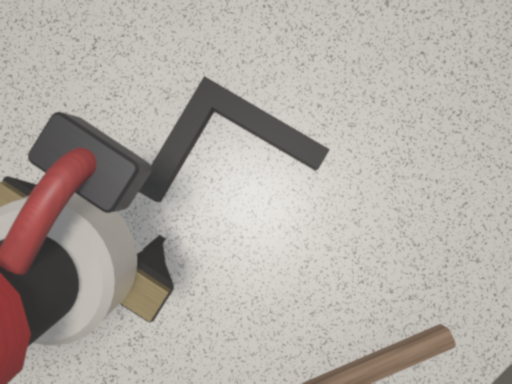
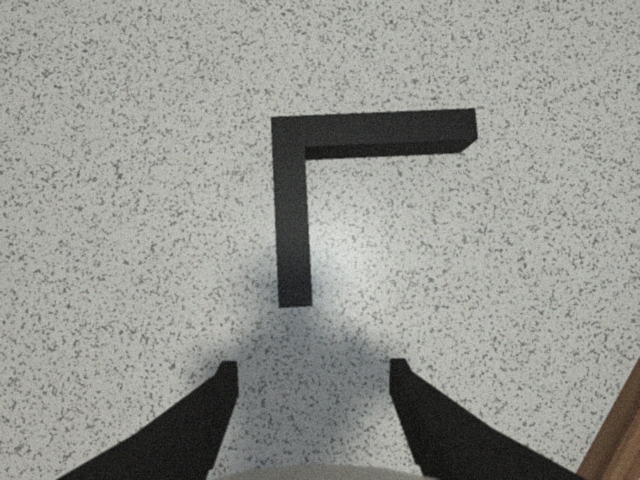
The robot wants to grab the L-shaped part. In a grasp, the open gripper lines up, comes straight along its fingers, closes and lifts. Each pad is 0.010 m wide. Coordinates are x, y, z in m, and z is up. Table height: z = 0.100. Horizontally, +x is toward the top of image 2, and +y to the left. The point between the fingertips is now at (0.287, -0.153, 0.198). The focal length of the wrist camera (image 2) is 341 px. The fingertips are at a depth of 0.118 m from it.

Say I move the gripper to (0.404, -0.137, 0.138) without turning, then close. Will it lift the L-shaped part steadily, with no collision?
No
